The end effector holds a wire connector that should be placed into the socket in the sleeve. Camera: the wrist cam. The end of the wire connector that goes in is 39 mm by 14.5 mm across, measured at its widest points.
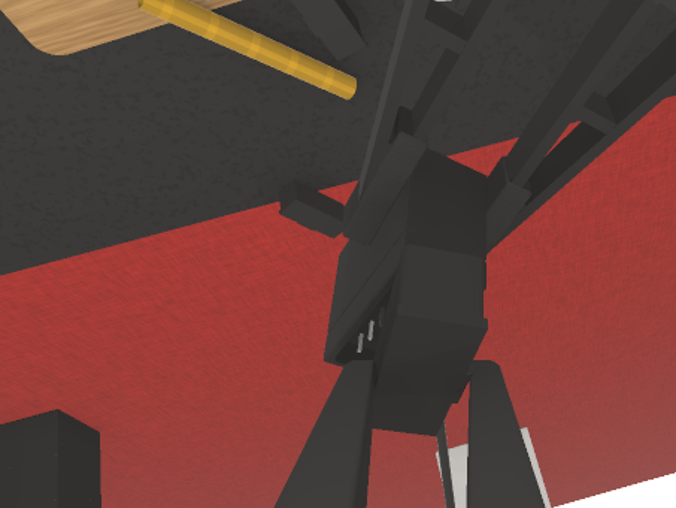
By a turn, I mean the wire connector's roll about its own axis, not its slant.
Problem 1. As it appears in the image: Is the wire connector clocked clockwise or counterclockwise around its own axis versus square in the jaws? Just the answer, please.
Clockwise
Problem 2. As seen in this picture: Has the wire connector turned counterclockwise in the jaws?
No
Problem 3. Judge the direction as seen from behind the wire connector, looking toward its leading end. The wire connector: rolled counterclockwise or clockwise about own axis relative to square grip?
Clockwise
